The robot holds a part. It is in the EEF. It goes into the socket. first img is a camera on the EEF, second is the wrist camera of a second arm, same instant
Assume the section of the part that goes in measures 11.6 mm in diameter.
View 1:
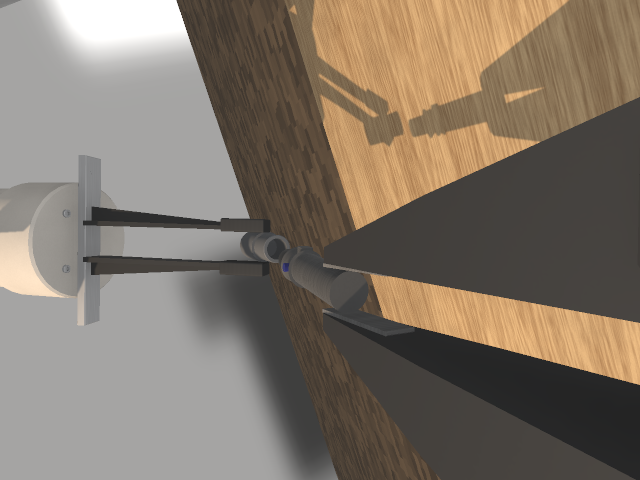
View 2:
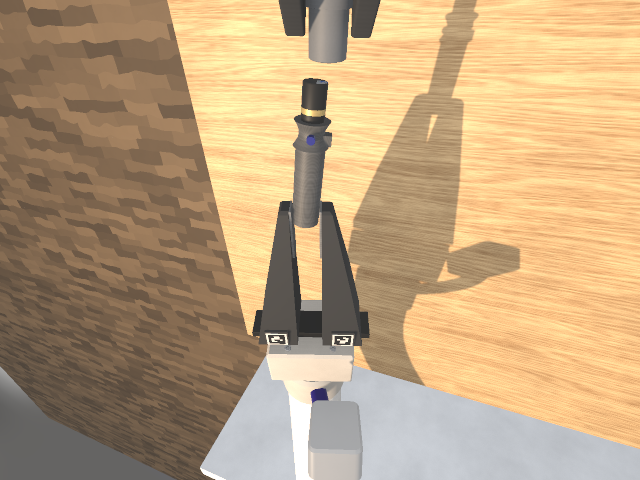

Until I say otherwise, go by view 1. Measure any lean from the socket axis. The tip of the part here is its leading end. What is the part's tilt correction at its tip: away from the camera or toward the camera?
The tip needs 4.1° toward the camera.
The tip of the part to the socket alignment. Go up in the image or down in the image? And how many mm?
4.2 mm up
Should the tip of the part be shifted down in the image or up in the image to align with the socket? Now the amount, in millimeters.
4.2 mm up
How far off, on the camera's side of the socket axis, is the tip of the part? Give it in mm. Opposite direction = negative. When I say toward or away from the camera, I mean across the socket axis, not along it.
-3.9
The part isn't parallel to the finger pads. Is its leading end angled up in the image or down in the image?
up
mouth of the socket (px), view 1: (277, 249)
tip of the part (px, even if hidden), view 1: (288, 259)
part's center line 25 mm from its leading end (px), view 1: (303, 267)
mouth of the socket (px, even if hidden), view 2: (327, 58)
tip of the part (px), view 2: (315, 81)
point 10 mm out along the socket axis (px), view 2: (326, 83)
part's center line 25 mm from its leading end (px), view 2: (311, 136)
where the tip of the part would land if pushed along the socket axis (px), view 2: (315, 56)
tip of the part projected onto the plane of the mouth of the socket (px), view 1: (281, 257)
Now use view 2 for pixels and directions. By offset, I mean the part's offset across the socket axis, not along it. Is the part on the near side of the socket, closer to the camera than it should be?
No
